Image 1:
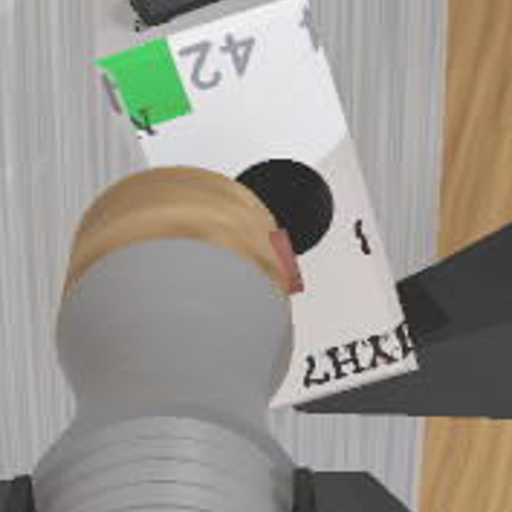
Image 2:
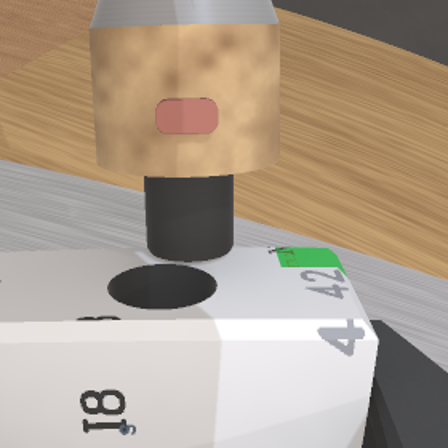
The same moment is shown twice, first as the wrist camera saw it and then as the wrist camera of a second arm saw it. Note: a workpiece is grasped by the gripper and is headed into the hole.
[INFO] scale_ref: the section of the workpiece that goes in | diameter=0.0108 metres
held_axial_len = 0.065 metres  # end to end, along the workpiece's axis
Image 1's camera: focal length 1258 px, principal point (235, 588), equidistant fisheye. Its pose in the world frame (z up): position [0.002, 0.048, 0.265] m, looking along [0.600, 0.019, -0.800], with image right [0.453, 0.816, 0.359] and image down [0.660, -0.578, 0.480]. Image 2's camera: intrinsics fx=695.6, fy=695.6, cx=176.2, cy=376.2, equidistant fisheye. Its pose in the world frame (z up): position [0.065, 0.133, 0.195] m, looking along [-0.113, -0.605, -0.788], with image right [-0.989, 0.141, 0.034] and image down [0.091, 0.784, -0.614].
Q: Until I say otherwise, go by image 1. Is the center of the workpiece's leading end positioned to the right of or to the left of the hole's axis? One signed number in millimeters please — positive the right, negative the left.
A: -10.7
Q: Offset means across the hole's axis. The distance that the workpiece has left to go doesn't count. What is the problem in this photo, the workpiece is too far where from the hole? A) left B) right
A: A
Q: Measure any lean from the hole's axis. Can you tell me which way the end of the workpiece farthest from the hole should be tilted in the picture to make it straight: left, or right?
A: Right
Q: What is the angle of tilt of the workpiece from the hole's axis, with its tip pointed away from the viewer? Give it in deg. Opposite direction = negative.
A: -1
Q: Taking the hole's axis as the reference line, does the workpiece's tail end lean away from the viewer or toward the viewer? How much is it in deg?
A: away, 1 degree
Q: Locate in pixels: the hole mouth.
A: (278, 210)
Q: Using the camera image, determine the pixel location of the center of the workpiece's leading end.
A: (180, 215)
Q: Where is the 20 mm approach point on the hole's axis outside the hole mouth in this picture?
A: (296, 292)
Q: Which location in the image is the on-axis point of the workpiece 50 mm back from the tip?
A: (167, 495)
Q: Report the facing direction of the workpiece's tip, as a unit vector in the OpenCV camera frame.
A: [-0.02, -0.67, 0.74]
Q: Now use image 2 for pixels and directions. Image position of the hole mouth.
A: (162, 285)
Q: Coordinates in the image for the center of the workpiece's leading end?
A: (190, 247)
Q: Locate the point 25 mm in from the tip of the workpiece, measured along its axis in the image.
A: (185, 45)
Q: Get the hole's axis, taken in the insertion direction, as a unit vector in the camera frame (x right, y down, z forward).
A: [0.02, 0.85, 0.53]
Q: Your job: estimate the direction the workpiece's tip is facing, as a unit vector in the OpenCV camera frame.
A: [0.03, 0.87, 0.49]
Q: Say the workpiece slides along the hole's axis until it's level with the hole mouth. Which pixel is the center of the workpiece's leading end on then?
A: (190, 250)
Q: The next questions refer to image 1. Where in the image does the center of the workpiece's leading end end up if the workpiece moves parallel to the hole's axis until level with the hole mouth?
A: (180, 213)
